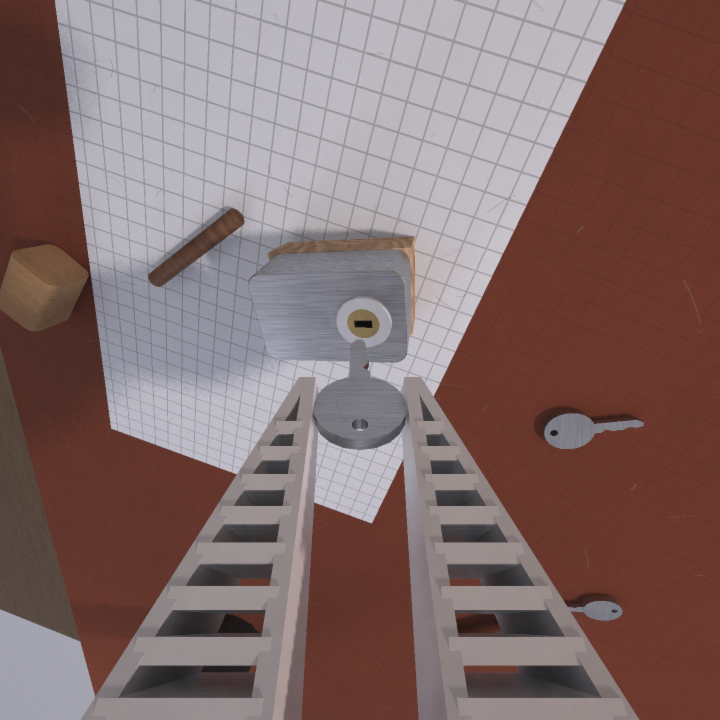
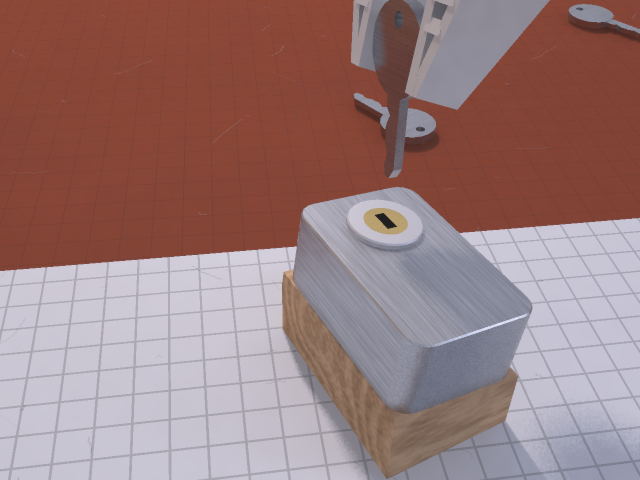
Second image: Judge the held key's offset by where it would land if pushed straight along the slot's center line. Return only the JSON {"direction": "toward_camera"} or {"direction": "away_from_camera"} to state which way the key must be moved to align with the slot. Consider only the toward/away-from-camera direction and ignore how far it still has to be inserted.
{"direction": "toward_camera"}
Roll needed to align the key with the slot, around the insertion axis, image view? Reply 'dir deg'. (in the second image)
ccw 6
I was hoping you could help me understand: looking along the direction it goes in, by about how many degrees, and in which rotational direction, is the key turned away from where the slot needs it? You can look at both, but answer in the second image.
6° clockwise
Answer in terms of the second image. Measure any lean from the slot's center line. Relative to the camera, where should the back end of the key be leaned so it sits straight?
Toward the camera
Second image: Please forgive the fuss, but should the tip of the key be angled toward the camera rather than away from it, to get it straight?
No
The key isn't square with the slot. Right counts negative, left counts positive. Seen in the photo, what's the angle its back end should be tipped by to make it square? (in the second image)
-6°
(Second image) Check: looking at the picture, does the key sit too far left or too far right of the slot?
Too far left
